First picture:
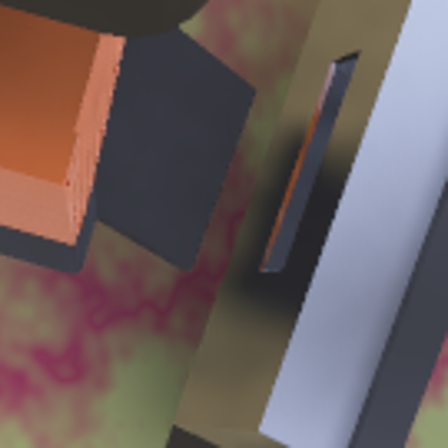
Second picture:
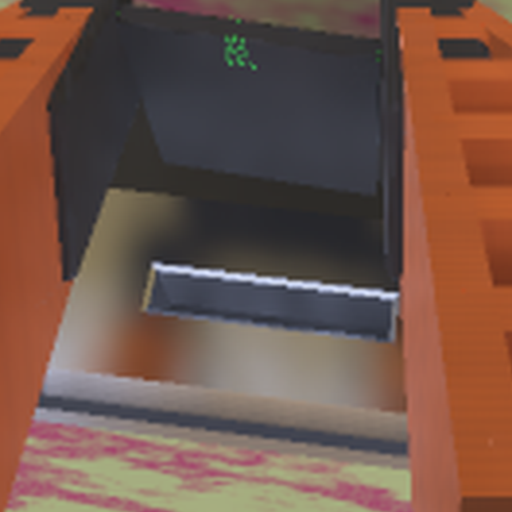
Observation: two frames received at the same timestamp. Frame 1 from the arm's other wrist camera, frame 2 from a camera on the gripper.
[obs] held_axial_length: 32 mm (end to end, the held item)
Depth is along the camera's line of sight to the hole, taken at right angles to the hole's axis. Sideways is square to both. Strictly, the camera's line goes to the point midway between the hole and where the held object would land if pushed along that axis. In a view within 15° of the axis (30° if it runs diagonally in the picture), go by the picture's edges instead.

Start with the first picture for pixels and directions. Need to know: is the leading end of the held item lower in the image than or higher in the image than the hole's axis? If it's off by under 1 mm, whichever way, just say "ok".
lower
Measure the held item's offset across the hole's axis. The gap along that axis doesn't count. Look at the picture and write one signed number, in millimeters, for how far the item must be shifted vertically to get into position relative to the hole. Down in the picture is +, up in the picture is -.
-7.6 mm
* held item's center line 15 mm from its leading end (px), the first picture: (130, 121)
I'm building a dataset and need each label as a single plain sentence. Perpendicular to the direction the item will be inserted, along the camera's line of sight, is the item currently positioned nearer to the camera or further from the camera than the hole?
It is positioned further from the camera.
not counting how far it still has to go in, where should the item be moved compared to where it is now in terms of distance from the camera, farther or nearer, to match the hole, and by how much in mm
nearer, 10.5 mm
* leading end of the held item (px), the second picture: (270, 170)
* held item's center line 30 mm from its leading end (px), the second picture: (249, 41)
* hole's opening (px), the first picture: (307, 164)
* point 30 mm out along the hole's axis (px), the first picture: (112, 14)
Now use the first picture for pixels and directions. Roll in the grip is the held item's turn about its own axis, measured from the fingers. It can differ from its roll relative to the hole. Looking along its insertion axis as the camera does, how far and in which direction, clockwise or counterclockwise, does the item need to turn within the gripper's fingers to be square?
It needs to turn 9° counterclockwise in the fingers.
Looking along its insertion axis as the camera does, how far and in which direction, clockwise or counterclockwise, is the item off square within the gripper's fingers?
It's 9° clockwise off square in the fingers.
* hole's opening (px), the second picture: (270, 302)
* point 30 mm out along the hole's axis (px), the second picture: (249, 198)
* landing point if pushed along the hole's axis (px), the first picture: (239, 196)
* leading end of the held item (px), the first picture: (220, 182)
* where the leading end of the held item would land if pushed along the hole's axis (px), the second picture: (272, 182)
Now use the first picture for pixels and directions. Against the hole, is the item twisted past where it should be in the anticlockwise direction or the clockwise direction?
clockwise
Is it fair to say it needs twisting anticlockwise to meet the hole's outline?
Yes
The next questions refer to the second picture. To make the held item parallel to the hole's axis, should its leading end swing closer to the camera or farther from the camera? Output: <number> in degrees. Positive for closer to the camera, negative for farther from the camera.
0
